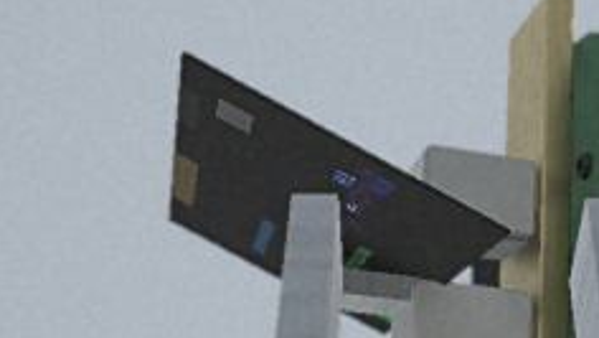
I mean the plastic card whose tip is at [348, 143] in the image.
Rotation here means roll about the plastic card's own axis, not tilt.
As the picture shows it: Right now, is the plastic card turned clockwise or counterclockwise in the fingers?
clockwise
